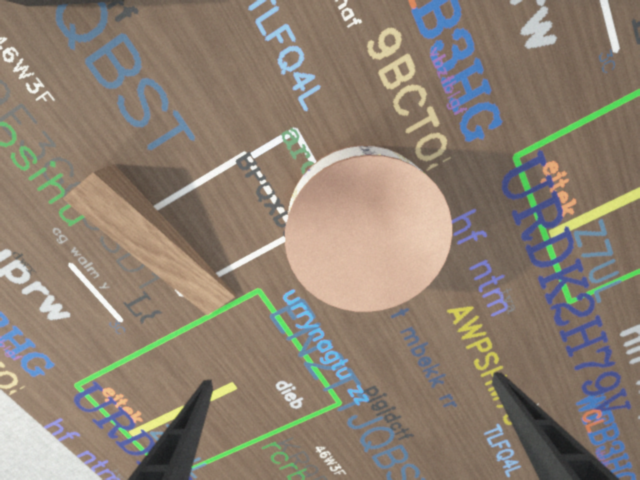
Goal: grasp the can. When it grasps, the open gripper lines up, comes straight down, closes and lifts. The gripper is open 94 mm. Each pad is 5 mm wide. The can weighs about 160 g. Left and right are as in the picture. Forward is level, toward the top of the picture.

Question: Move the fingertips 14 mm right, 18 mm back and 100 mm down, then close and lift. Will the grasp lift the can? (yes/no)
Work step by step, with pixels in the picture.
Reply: Open fingertips: [281, 287] and [440, 283]
Their height above the table: 15 mm
Way in: clear.
The fingers overlap it by 20 mm from their tips.
They only catch its edge, so the first finger pushes it aside.
Answer: no

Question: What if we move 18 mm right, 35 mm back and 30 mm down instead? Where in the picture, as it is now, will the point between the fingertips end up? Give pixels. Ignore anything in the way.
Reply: [385, 396]

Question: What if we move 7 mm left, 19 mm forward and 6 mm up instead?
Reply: [334, 347]

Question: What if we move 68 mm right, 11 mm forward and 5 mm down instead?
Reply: [551, 345]

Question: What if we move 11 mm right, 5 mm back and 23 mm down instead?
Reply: [374, 349]

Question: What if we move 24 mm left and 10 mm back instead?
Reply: [281, 404]

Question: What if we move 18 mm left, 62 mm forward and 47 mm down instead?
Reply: [300, 167]

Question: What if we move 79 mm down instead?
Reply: [339, 274]

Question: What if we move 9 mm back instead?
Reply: [351, 401]
